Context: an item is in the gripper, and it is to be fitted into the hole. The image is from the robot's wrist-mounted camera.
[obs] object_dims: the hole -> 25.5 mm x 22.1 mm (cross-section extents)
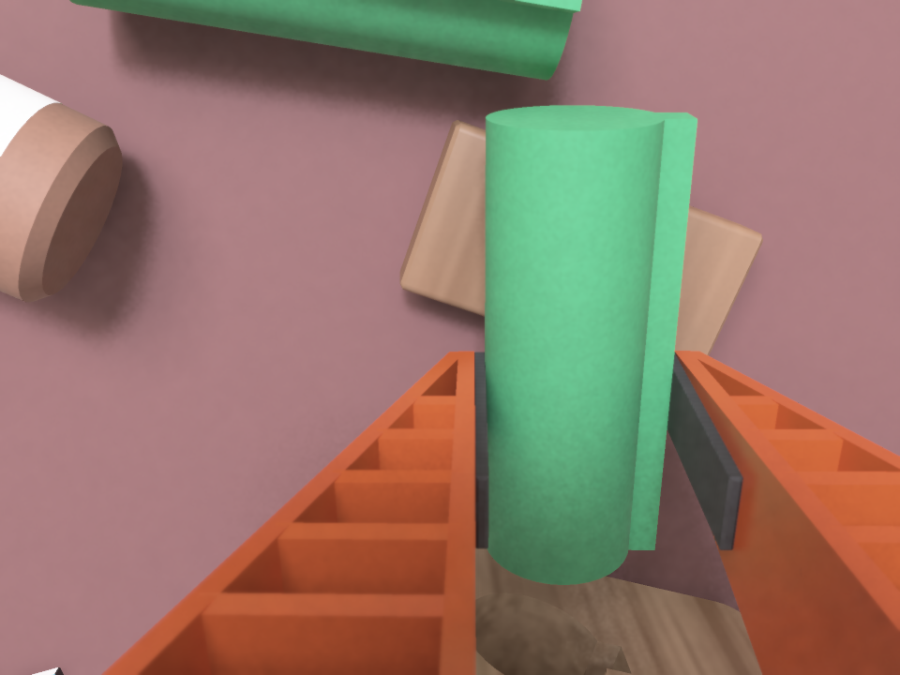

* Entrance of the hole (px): (535, 640)
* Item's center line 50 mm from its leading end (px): (570, 211)
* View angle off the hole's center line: 57°
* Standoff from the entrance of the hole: 13.9 mm
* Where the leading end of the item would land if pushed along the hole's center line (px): (527, 614)
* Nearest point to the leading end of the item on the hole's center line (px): (565, 561)
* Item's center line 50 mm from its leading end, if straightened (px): (675, 218)
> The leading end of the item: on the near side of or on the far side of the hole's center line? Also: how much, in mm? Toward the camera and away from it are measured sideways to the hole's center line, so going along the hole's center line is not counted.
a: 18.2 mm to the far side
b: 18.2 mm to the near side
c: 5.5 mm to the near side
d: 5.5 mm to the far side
d
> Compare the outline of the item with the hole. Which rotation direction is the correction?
Counterclockwise
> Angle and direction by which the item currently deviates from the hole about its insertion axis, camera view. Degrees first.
4° clockwise
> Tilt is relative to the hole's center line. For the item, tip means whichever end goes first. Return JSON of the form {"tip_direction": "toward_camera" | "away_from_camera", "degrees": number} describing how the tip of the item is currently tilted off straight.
{"tip_direction": "away_from_camera", "degrees": 11}
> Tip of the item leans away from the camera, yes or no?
Yes
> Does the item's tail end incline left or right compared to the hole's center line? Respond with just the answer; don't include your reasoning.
Left
